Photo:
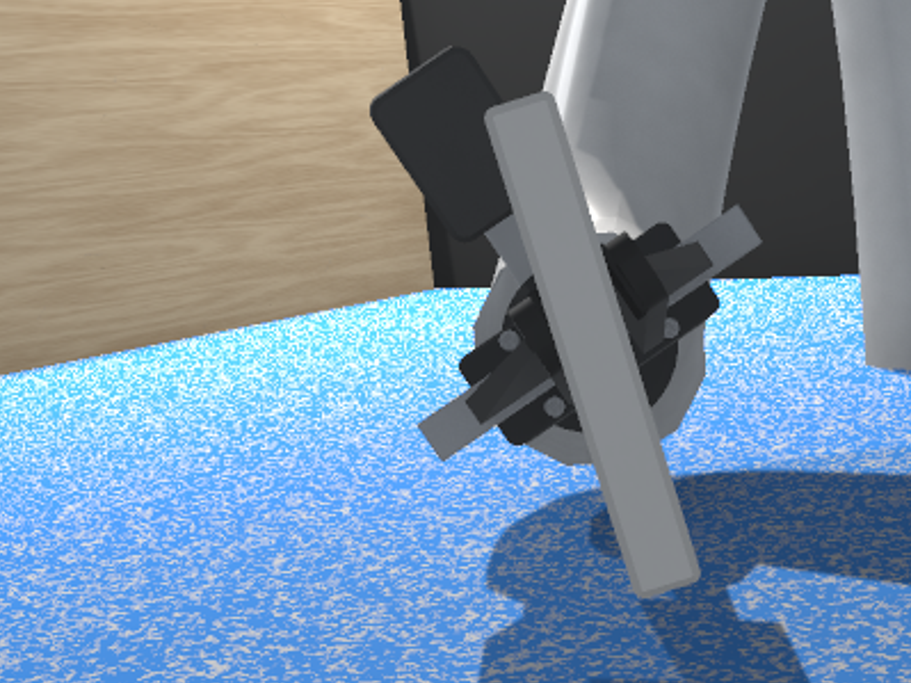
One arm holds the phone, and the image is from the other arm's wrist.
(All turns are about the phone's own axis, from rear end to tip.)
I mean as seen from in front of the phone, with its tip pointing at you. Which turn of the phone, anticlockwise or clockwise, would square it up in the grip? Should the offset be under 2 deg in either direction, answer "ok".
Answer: anticlockwise

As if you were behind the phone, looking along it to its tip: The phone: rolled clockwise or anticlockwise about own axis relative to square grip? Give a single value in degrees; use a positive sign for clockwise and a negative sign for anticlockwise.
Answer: -17
